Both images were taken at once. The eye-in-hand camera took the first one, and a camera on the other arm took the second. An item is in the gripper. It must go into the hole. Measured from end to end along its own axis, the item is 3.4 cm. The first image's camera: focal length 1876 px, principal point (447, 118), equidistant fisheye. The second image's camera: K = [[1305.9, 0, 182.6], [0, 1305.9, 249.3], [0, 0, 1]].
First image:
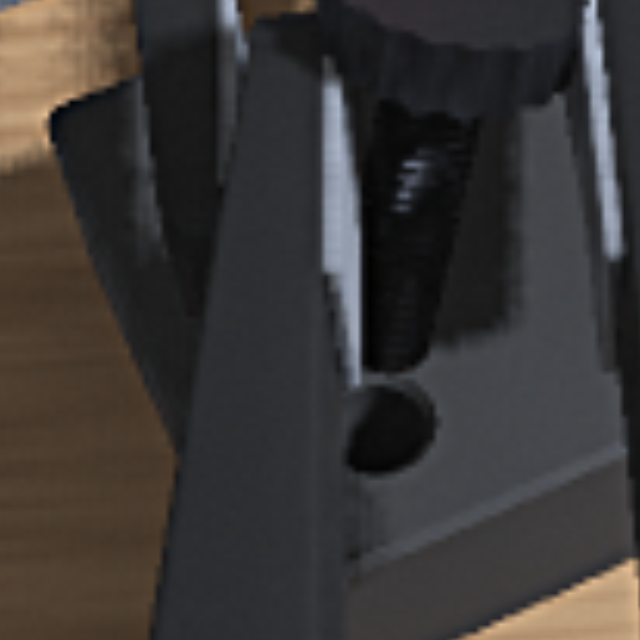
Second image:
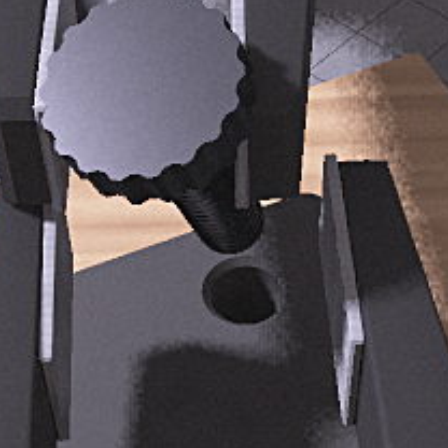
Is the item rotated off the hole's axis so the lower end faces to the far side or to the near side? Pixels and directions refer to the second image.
Far side

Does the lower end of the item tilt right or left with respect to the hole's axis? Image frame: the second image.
Right
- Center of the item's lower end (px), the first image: (381, 344)
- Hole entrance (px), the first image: (374, 424)
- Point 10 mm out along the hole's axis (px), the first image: (365, 362)
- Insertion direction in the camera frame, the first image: [0.04, 0.63, 0.78]
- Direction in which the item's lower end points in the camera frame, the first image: [-0.18, 0.83, 0.54]
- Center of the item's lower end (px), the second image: (232, 223)
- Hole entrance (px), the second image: (246, 290)
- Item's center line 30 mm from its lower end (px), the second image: (152, 101)
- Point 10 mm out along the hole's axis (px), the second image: (245, 236)
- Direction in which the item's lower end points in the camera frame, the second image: [0.28, 0.35, 0.89]
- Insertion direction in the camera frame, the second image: [0.05, 0.63, 0.77]
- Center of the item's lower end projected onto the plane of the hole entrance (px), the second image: (234, 290)
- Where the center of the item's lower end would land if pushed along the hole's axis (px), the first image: (391, 422)

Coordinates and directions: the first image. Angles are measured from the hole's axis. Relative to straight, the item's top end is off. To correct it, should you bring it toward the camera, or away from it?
toward

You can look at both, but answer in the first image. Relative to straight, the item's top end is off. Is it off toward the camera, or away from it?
away
